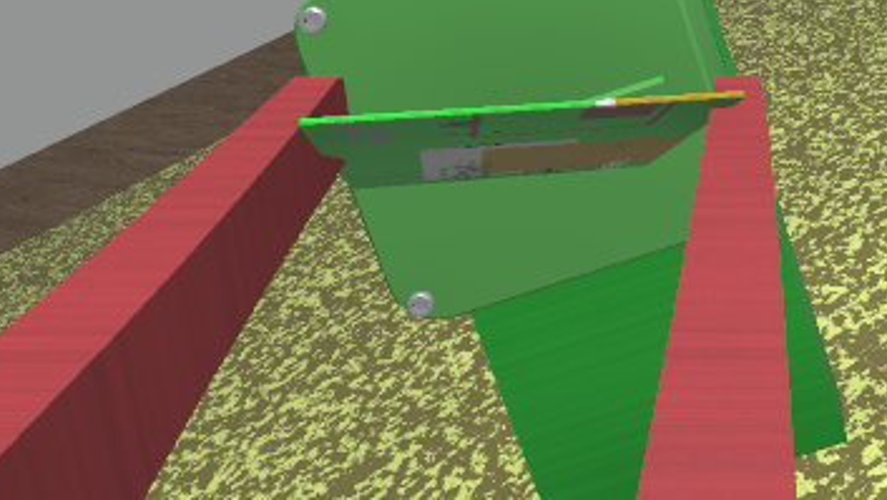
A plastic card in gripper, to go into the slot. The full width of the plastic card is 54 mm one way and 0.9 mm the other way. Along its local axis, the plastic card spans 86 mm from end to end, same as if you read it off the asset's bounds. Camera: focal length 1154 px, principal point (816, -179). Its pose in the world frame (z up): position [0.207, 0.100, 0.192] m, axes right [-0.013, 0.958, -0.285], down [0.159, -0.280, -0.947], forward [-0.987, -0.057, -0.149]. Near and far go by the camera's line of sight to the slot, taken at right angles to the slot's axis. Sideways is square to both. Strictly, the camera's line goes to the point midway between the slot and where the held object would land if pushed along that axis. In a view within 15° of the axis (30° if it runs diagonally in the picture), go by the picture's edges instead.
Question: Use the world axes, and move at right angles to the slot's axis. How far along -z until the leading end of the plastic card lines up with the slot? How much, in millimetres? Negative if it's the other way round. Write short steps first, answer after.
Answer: Move right ≈ 0.7 mm, along [-0.07, 0.76, -0.65]
Move farther from the camera ≈ -7.2 mm, along [0.06, -0.64, -0.76]
z: 0.7 × -0.65 + -7.2 × -0.76 = 5.0 mm
=> -5.0
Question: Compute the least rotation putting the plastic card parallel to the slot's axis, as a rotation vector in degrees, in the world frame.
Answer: [-2, 24, -21]
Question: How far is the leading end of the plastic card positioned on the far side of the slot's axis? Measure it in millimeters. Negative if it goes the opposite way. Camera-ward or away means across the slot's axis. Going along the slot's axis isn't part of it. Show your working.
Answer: Tip at (504, 175), slot at (531, 120)
Gap along the axis ≈ 11.1 mm
Pushed straight in, it lands at (514, 151)
Its miss has a component of 34.9 px farther from the camera
Scale that way ≈ 4.83 px/mm
Offset = 34.9 / 4.83 = 7.2 mm
=> 7.2
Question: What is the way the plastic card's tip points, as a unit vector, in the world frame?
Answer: [-0.81, -0.42, -0.40]
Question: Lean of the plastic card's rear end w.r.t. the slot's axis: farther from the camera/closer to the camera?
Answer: closer
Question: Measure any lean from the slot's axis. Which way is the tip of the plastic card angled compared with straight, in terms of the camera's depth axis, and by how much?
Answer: Away from the camera, 32°
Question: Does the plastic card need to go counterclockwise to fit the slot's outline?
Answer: Yes
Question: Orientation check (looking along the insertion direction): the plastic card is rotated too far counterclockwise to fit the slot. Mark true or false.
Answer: False
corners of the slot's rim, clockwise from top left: (403, 157), (657, 77), (659, 83), (405, 163)
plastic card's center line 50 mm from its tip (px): (518, 143)
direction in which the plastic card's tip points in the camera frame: [-0.28, 0.37, 0.89]
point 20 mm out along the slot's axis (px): (513, 162)
